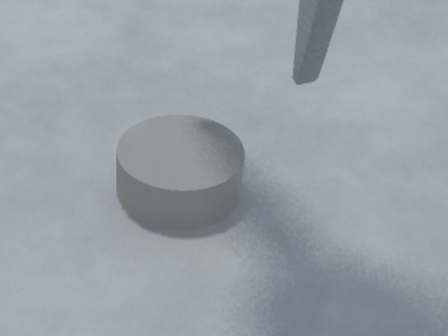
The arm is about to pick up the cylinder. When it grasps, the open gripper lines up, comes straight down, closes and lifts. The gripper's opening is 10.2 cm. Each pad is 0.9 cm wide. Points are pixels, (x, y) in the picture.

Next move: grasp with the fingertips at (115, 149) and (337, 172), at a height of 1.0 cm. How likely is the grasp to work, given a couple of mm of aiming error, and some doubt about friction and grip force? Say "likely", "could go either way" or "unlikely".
could go either way
